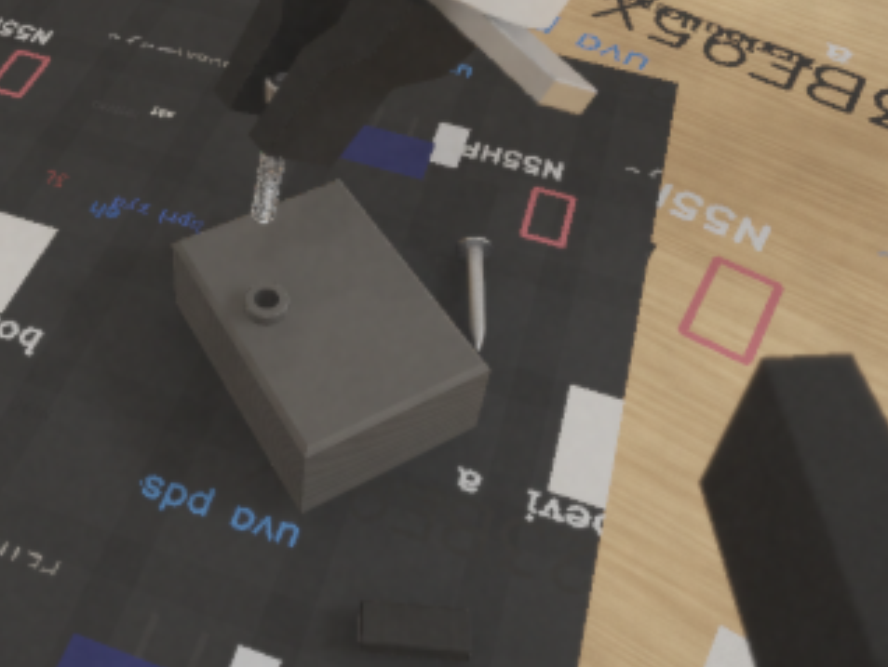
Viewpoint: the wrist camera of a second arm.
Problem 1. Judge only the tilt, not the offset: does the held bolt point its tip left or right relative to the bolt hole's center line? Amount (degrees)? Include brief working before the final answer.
Tip at (262, 215)
10 mm back along its center line: (268, 186)
If it were straight, that would be at (263, 188)
The difference has a component of 4.6 px right
At about 4.13 px/mm, that's 4.6 / 4.13 = 1.1 mm
Its tail end leans asin(1.1 / 10) = 6° that way, so its tip points left
Answer: left, 6°

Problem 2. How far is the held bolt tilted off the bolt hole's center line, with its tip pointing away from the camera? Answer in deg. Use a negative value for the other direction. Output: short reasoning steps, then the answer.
If it were straight, the held bolt would be seen about 42° from end-on
It's seen about 46° from end-on
Its tail end leans 46 - 42 = 4° away from the camera, so its tip points toward the camera
Answer: -4

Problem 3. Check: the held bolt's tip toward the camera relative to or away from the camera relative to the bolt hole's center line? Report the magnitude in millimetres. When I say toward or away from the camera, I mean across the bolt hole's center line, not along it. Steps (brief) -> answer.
Tip at (262, 215), bolt hole at (266, 298)
Gap along the axis ≈ 30.1 mm
Pushed straight in, it lands at (261, 292)
Its miss has a component of 6.5 px away from the camera
Scale that way ≈ 3.0 px/mm
Offset = 6.5 / 3.0 = 2.2 mm
Answer: away, 2.2 mm

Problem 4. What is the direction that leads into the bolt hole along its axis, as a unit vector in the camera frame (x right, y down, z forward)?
[-0.03, 0.72, 0.69]

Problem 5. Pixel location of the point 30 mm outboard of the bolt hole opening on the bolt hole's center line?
(268, 222)
